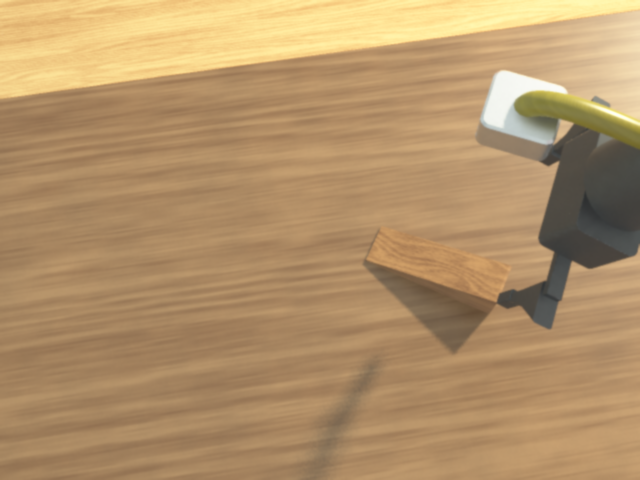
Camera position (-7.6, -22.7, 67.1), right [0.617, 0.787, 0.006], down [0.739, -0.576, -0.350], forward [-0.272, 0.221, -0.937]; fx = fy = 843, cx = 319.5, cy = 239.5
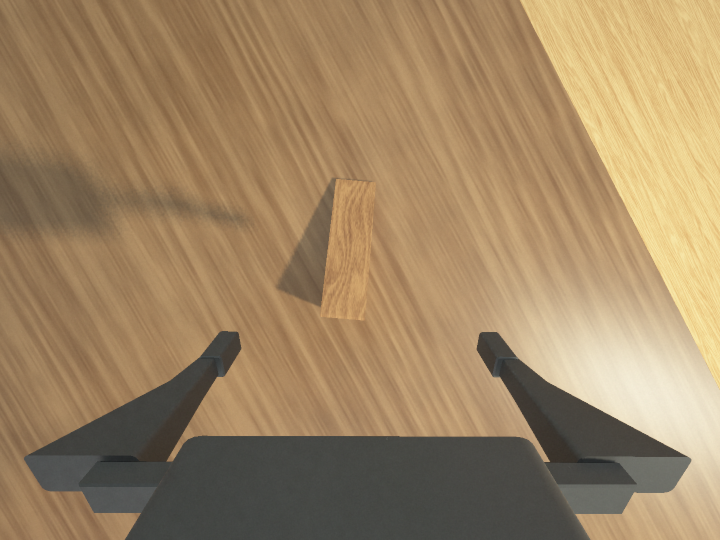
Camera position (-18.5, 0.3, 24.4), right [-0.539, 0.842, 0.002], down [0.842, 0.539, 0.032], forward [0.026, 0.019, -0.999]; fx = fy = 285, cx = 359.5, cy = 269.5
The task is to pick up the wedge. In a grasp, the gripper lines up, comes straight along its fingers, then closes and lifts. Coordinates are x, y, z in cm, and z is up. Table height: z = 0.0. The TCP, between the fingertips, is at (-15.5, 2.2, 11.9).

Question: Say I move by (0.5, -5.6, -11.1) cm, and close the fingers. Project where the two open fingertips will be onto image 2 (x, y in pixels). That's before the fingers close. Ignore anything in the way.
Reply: (235, 272) and (362, 273)

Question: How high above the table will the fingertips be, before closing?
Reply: 0.8 cm

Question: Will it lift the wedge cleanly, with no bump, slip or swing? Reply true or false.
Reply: false

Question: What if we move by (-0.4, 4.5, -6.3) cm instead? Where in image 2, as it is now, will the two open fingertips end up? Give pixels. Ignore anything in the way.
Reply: (340, 344) and (497, 345)

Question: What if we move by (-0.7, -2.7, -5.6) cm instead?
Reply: (247, 284) and (411, 285)
